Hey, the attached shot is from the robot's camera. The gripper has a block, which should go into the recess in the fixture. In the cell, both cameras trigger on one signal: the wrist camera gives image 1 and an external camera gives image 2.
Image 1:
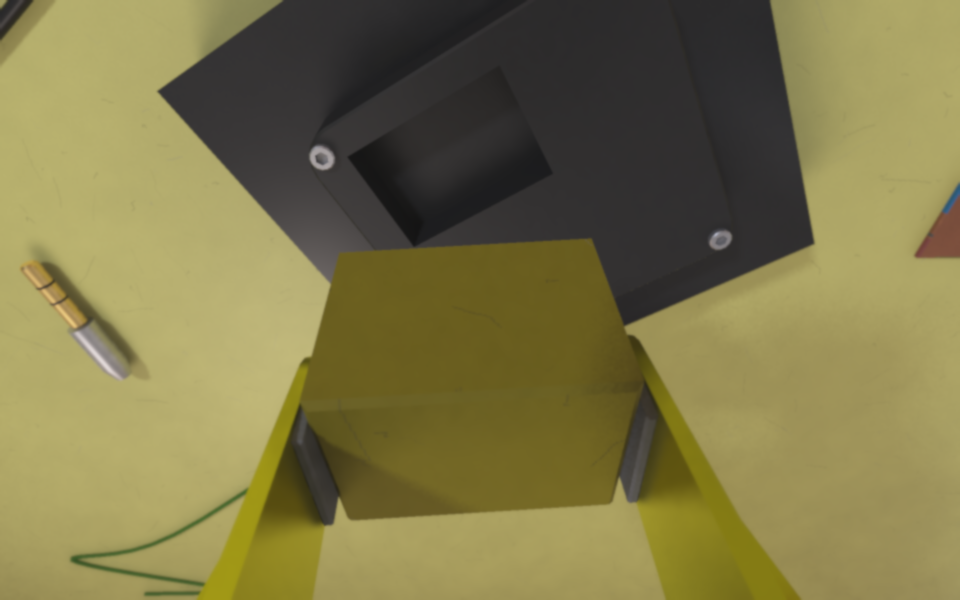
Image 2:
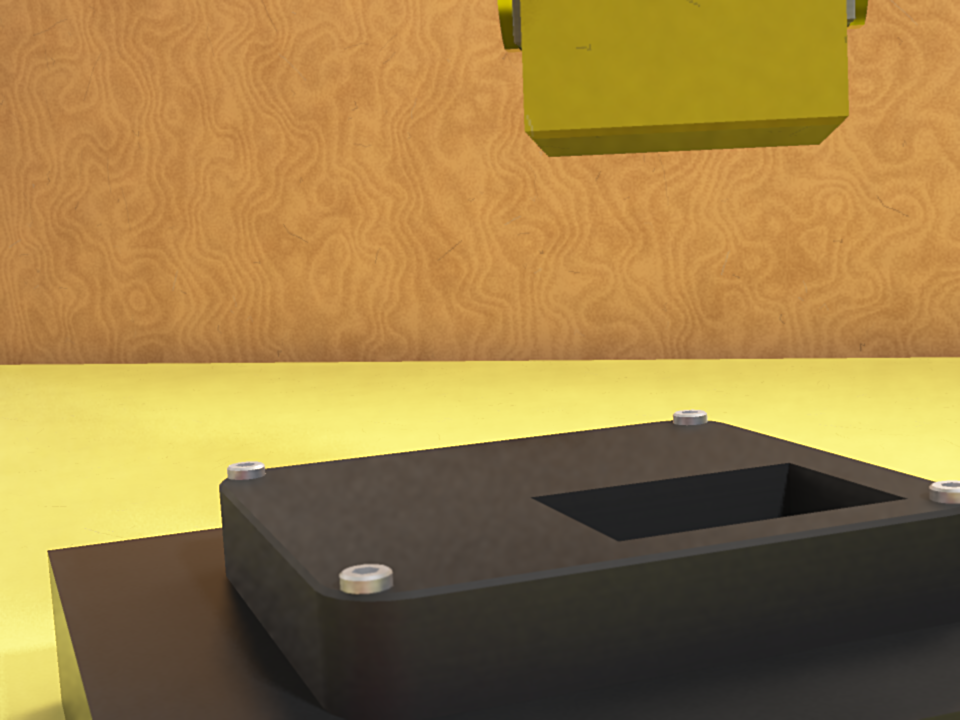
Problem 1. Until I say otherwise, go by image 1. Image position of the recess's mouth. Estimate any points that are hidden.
[452, 165]
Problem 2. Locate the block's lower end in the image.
[469, 307]
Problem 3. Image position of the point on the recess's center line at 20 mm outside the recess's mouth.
[453, 197]
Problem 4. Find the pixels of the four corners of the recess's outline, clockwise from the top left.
[346, 156], [499, 65], [553, 173], [413, 247]
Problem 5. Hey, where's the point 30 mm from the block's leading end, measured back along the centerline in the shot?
[476, 438]
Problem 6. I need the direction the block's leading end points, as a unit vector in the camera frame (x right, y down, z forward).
[-0.05, -0.65, 0.76]
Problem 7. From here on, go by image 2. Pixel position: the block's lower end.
[683, 142]
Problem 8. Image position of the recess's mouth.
[712, 498]
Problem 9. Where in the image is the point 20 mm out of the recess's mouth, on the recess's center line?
[707, 362]
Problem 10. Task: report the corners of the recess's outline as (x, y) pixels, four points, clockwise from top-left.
[530, 497], [789, 462], [908, 498], [618, 541]
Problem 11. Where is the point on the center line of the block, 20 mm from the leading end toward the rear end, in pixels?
[679, 5]
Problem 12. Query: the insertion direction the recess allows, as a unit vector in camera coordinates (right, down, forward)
[0.06, 0.99, 0.12]
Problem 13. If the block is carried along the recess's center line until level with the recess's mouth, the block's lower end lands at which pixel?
[697, 486]
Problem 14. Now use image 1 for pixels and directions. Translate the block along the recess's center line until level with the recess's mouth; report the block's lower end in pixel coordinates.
[461, 194]
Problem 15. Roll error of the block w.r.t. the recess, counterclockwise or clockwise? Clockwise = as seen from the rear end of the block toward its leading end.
clockwise
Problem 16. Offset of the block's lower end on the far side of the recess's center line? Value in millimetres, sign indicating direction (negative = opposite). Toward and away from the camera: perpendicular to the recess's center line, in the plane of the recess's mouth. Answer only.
8.5
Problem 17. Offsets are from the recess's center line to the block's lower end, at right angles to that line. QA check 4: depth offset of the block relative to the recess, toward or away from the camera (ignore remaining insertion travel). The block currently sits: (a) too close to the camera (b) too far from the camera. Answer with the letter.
b
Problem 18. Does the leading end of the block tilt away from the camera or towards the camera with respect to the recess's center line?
towards
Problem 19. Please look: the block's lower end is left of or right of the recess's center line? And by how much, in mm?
right, 2.1 mm
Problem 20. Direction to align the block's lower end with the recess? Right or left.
left
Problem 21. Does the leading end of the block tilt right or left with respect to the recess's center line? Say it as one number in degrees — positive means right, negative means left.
1
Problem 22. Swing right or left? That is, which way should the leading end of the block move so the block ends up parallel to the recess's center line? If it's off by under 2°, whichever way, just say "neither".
neither
